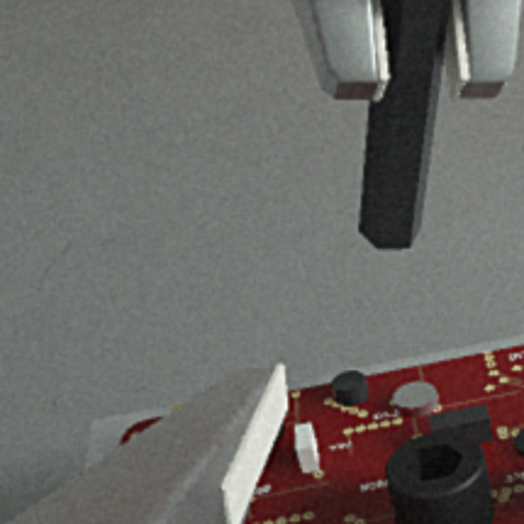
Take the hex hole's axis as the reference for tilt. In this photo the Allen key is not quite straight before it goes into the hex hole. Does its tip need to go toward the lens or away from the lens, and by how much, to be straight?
Toward the lens, 17°

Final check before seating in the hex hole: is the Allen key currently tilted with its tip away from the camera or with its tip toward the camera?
It is tilted with its tip 17° away from the camera.

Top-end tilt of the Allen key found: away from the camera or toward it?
The top end is tilted 17° toward the camera.

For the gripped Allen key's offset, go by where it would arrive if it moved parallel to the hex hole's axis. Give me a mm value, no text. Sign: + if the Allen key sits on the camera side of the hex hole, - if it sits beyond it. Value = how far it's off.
-1.7

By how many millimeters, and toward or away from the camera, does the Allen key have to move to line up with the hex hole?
1.7 mm toward the camera.

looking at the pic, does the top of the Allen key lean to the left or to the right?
right

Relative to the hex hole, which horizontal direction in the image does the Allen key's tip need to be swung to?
Right

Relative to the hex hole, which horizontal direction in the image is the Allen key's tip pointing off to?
Left
